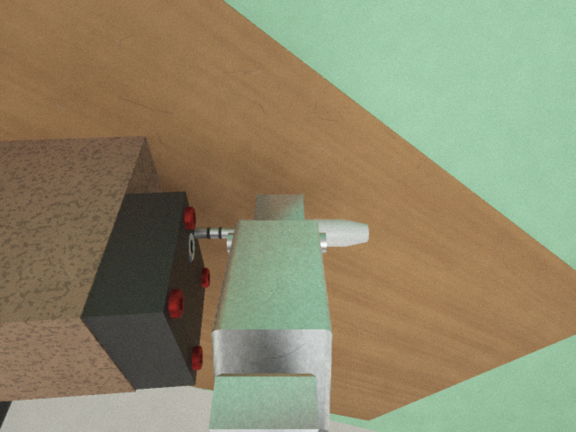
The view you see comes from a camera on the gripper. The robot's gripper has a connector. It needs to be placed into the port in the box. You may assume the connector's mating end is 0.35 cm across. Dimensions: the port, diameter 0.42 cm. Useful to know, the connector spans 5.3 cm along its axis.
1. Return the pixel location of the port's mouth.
[191, 246]

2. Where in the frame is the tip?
[194, 232]

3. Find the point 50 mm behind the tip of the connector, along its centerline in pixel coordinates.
[357, 232]

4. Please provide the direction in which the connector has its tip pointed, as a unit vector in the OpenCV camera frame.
[-1.00, 0.00, 0.00]

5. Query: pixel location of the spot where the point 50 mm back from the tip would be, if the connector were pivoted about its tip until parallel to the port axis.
[355, 224]

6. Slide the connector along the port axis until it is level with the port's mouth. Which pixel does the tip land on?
[193, 233]

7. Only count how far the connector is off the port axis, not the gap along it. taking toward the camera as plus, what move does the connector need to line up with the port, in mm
+3.1 mm

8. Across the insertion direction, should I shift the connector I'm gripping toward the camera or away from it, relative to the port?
I should shift it toward the camera.

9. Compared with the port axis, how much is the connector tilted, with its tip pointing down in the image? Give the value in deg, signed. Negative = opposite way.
-3.0

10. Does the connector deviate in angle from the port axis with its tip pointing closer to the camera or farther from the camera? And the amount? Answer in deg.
farther, 2.9 degrees

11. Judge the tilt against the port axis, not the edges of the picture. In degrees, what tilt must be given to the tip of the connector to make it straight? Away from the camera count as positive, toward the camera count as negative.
-2.9°

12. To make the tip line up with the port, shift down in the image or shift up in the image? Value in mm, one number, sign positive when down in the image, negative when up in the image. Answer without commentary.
4.1

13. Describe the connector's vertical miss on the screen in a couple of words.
Too far up
